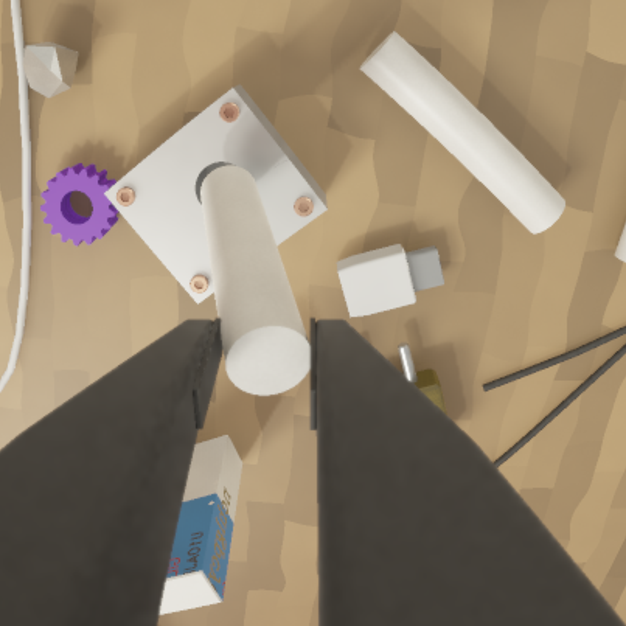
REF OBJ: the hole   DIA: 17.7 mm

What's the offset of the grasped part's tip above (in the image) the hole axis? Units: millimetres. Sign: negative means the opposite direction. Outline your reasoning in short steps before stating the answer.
Tip at (228, 191), hole at (222, 188)
Gap along the axis ≈ 12.3 mm
Pushed straight in, it lands at (233, 183)
Its miss has a component of 4.8 px up in the image
Scale that way ≈ 3.03 px/mm
Offset = 4.8 / 3.03 = 1.6 mm
=> 1.6
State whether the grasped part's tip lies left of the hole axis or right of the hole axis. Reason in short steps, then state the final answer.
Tip at (228, 191), hole at (222, 188)
Gap along the axis ≈ 12.3 mm
Pushed straight in, it lands at (233, 183)
Its miss has a component of 11.4 px right
Scale that way ≈ 3.08 px/mm
Offset = 11.4 / 3.08 = 3.7 mm
=> right
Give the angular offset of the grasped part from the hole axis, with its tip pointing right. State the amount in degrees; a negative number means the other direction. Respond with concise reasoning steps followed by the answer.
Tip at (228, 191)
50 mm back along its center line: (248, 274)
If it were straight, that would be at (203, 237)
The difference has a component of 41.9 px right
At about 4.22 px/mm, that's 41.9 / 4.22 = 9.9 mm
Its back end leans asin(9.9 / 50) = 11° that way, so its tip points left
=> -11
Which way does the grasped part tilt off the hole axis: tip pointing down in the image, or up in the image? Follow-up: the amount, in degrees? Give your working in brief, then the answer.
Tip at (228, 191)
50 mm back along its center line: (248, 274)
If it were straight, that would be at (203, 237)
The difference has a component of 40.1 px down in the image
At about 4.06 px/mm, that's 40.1 / 4.06 = 9.9 mm
Its back end leans asin(9.9 / 50) = 11° that way, so its tip points up in the image
=> up, 11°
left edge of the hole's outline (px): (195, 189)
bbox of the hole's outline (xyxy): [195, 161, 249, 215]
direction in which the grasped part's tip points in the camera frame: [-0.20, -0.57, 0.80]
